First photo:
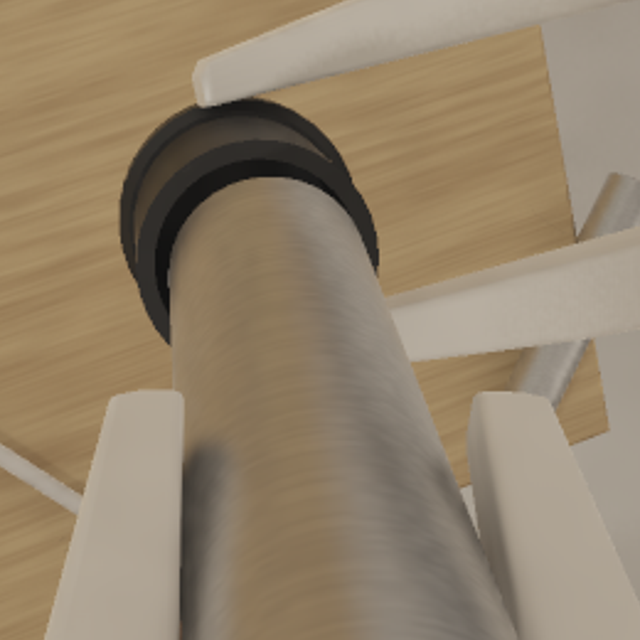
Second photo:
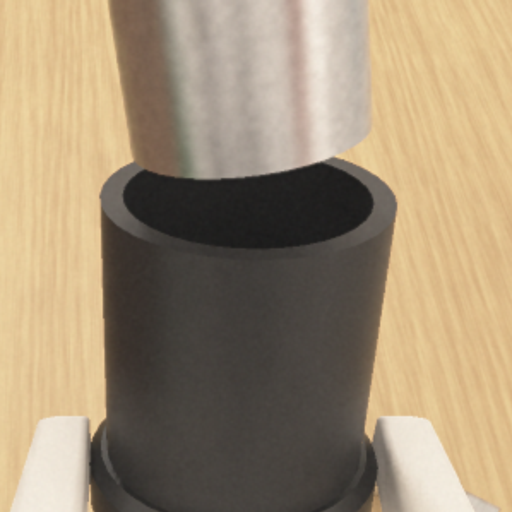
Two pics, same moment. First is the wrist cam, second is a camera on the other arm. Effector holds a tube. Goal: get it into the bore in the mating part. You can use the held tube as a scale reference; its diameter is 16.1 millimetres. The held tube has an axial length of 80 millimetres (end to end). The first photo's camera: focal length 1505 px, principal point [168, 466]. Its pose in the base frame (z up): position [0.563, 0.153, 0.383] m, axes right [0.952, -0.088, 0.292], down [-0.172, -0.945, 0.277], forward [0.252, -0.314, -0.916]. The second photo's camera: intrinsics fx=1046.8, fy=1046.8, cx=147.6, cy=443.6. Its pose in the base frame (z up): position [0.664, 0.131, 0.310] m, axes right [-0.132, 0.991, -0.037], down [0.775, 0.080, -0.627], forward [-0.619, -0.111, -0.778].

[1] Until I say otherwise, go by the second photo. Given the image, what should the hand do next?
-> Tilt the tube's back end 9 degrees to the right and 2 degrees nearer to the camera, pivoting on its tip. Then push it straight in.
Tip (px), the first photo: [267, 273]
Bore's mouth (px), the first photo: [257, 263]
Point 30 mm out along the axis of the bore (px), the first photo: [296, 348]
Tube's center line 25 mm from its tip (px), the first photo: [293, 400]
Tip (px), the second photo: [250, 135]
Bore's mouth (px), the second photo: [247, 195]
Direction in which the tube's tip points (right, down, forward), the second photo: [0.15, 0.83, 0.54]
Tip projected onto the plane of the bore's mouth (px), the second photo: [246, 197]
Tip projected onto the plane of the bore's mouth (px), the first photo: [262, 263]
